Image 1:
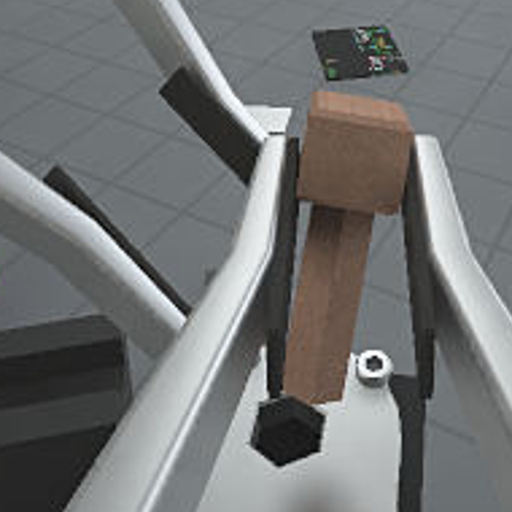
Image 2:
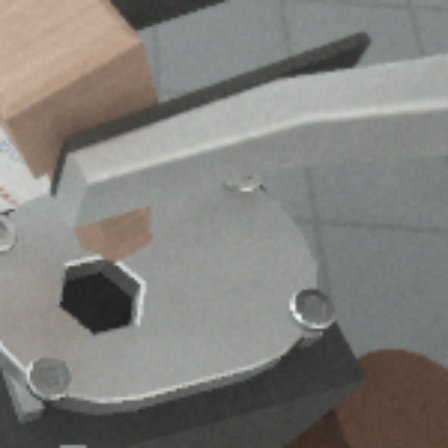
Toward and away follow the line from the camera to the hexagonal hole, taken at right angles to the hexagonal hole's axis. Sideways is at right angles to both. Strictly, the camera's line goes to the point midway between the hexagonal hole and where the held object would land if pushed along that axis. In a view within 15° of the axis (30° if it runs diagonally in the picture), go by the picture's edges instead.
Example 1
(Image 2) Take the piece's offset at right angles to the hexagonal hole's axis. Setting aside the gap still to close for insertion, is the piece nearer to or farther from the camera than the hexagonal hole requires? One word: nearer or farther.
farther
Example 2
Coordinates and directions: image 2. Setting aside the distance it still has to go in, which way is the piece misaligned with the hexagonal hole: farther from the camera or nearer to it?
Farther
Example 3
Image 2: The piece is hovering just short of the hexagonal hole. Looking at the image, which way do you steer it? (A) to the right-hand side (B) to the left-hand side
A
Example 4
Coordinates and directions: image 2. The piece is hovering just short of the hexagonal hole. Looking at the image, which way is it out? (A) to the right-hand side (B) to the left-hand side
B
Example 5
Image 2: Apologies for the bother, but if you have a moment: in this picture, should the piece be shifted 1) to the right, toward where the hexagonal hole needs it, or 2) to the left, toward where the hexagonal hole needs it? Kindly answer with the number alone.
1
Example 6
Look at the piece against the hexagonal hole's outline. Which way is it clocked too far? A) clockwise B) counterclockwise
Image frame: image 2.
B
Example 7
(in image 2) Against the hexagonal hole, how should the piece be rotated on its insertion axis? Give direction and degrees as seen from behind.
Clockwise 7°
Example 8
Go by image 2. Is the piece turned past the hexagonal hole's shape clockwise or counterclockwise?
counterclockwise
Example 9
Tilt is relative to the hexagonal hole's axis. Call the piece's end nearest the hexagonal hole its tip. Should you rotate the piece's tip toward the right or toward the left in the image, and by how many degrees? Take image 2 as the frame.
Toward the left, 20°
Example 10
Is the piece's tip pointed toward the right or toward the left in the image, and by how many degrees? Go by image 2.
Toward the right, 20°
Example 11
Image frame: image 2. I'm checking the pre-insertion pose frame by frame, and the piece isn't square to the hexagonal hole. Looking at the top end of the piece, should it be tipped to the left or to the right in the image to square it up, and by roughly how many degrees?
To the right, about 20°
